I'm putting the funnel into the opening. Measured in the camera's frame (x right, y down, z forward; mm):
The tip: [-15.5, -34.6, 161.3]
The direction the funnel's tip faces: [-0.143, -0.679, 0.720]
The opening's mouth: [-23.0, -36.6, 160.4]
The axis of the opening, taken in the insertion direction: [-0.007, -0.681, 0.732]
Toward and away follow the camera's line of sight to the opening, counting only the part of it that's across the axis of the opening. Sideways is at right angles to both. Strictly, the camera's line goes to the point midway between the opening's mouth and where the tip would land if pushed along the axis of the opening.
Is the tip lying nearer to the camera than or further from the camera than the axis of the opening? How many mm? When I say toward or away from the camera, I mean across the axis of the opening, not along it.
Further, 0.5 mm
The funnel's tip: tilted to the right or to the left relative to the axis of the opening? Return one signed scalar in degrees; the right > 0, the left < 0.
-8
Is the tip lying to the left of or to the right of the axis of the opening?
Right
